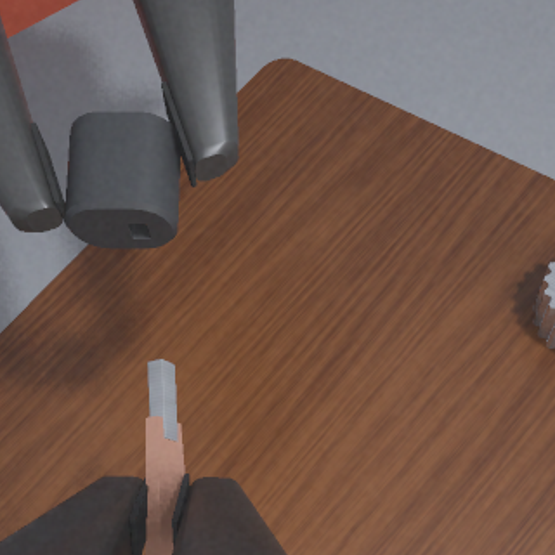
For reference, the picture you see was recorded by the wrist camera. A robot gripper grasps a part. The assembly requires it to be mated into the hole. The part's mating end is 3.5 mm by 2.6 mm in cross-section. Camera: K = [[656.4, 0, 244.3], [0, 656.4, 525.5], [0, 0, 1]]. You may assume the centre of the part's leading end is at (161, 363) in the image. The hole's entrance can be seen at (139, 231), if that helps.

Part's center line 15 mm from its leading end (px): (165, 463)
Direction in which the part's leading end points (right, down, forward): [-0.05, -1.00, 0.07]
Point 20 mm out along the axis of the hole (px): (133, 349)
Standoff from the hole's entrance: 24 mm
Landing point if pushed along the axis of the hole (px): (167, 212)
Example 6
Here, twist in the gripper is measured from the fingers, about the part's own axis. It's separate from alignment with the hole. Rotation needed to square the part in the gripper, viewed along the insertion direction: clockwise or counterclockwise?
Clockwise
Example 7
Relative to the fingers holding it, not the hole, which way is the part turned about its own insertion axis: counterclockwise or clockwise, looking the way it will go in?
Counterclockwise
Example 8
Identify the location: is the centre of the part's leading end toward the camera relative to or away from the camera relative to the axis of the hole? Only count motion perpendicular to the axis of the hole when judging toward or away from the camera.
Toward
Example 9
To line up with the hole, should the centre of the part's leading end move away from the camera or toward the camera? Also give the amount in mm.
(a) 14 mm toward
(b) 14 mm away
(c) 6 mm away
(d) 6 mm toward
c
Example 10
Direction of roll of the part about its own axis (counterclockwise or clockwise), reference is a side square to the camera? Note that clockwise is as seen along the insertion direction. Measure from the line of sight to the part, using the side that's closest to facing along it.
Counterclockwise
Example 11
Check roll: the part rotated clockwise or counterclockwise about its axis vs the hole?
Counterclockwise
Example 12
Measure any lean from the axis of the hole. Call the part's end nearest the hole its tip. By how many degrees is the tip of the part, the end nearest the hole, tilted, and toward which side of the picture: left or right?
5° to the left
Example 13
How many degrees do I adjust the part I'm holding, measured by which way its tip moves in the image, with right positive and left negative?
5°
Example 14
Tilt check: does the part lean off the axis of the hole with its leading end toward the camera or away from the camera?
Toward
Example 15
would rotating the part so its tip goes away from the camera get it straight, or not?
yes
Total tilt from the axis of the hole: 6°
